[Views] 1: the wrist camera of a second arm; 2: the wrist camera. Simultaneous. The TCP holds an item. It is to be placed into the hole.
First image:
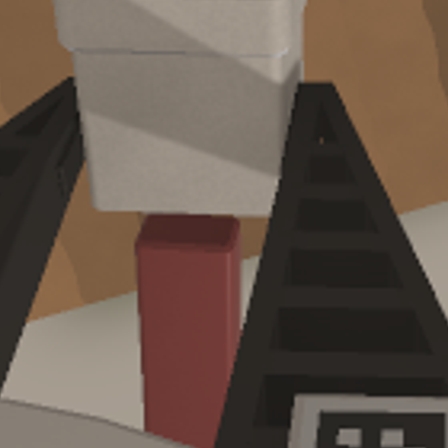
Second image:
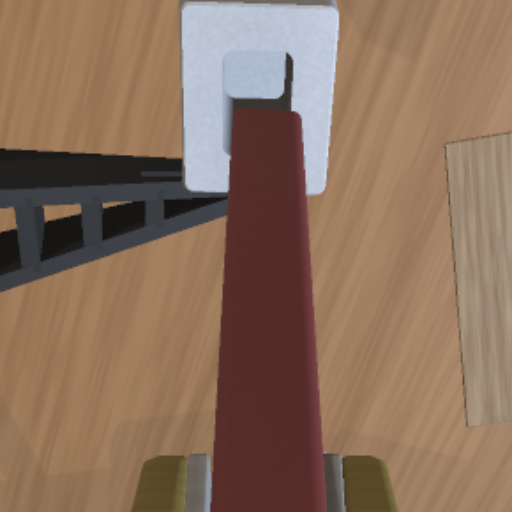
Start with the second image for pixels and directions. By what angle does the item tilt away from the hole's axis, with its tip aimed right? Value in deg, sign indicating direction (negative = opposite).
+1

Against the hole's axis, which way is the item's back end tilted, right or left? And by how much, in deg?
left, 1°

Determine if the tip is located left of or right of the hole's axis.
right

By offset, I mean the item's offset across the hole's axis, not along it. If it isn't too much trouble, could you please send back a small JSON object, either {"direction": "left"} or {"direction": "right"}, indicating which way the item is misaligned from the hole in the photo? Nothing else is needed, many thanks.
{"direction": "right"}

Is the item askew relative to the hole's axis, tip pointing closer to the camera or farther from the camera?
closer

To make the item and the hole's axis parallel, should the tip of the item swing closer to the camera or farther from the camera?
farther

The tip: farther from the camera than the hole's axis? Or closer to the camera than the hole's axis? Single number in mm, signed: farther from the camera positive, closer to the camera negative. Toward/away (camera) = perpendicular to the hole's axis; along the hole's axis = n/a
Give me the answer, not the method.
+4

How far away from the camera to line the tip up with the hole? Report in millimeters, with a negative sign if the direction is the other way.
-4
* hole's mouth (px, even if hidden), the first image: [204, 172]
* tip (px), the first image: [188, 228]
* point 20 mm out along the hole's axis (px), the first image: [212, 275]
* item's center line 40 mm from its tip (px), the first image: [194, 416]
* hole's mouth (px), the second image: [256, 105]
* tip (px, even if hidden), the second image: [264, 158]
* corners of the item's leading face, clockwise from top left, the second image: [238, 110], [296, 114], [288, 203], [234, 200]
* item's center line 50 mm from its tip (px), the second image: [264, 364]
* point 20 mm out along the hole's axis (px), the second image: [258, 159]
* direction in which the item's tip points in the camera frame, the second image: [0.00, -0.71, 0.71]
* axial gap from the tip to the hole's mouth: 12 mm
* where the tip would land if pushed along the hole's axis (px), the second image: [263, 128]
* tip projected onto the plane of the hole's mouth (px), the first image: [183, 167]
